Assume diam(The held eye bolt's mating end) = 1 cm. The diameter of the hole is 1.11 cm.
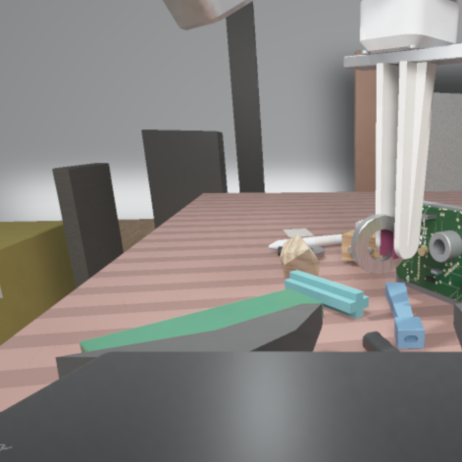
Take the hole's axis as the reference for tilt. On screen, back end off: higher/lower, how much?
Higher, 4°
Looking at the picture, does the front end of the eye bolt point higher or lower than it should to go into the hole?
lower
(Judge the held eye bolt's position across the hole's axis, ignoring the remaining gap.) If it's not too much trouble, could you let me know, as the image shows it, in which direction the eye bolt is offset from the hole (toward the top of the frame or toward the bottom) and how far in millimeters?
Toward the top of the frame, 6.3 mm
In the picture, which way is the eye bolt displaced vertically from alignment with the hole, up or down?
Up
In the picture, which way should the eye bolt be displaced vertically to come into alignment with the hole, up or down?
Down
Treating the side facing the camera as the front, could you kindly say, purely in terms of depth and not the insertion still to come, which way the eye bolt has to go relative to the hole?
Toward the front
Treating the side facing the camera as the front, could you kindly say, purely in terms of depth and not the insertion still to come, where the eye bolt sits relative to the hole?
Behind it
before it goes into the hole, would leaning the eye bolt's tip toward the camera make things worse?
yes
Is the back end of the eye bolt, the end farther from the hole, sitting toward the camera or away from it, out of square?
Away from it
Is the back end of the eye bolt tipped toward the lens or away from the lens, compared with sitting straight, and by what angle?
Away from the lens, 9°
